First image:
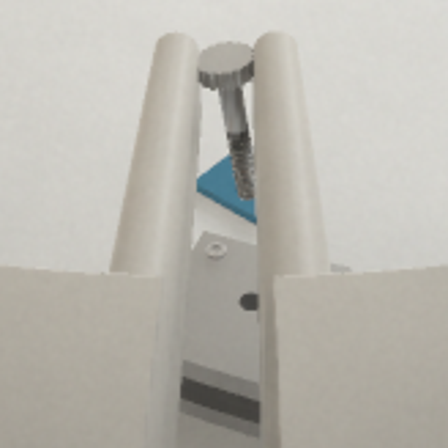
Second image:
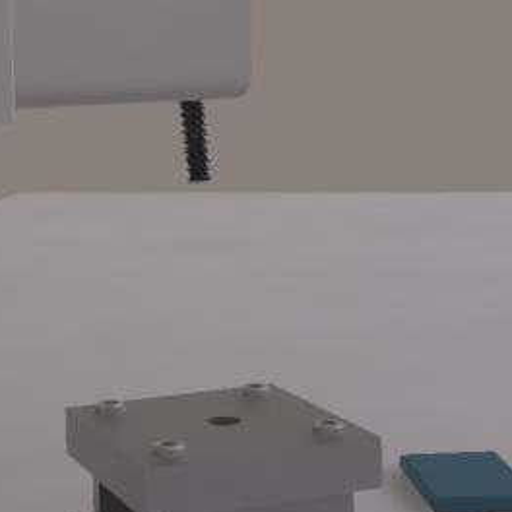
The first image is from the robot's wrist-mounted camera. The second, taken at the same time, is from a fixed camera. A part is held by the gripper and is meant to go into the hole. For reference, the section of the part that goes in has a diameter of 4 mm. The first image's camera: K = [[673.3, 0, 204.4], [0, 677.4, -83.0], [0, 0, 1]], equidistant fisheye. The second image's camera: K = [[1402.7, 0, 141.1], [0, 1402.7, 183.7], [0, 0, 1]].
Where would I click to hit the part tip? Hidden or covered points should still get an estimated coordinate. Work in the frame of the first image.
(248, 193)

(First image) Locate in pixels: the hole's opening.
(251, 301)

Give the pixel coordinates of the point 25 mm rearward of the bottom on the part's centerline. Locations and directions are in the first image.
(227, 77)

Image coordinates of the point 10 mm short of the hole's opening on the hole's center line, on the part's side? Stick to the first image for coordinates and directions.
(251, 273)

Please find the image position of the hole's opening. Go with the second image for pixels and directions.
(223, 420)

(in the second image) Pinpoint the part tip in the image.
(199, 182)

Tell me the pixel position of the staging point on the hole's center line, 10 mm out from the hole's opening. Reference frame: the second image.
(222, 355)

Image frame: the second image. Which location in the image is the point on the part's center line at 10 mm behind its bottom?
(192, 114)

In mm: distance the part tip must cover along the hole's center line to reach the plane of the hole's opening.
36.0 mm

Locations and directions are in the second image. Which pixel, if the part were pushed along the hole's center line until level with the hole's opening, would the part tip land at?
(205, 423)

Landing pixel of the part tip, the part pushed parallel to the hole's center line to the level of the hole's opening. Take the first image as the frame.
(247, 312)

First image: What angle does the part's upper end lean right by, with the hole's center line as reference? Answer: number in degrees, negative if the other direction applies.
-8

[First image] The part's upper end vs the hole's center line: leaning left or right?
left

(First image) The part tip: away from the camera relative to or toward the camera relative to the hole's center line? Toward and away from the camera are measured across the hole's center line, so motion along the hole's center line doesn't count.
toward

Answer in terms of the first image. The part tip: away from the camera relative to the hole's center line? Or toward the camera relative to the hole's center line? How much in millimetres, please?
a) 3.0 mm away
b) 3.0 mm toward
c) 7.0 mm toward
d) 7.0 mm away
b

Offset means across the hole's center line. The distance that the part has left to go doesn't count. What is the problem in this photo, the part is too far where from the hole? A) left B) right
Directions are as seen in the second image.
A

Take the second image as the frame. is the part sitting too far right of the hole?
no
